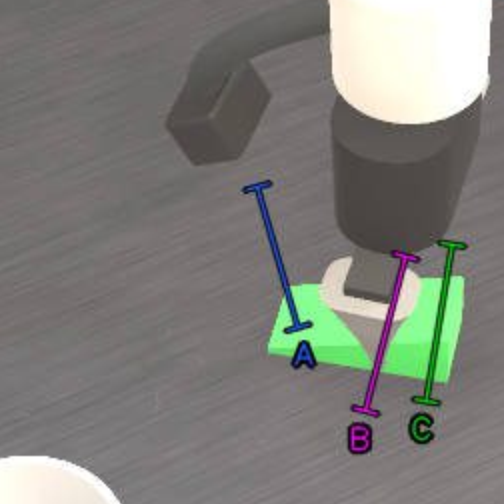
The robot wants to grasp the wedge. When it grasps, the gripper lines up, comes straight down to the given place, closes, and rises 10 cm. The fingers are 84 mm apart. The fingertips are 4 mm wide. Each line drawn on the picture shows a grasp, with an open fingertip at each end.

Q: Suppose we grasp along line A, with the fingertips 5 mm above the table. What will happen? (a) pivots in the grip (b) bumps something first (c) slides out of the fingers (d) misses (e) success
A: b
